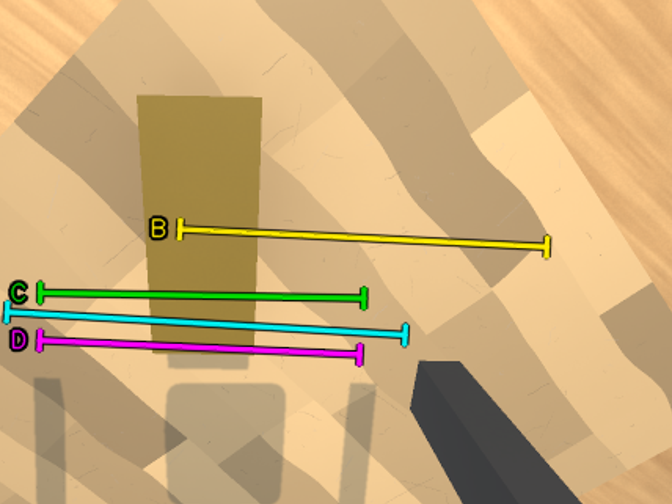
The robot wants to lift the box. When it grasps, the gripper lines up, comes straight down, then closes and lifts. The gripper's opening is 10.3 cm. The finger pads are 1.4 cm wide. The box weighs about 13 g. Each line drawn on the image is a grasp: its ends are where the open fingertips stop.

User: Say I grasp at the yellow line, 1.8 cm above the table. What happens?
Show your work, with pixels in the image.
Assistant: Open fingertips: [180, 229] and [546, 246]
Way in: a finger hits the box at [147, 260].
Answer: A finger hits the box on the way in.
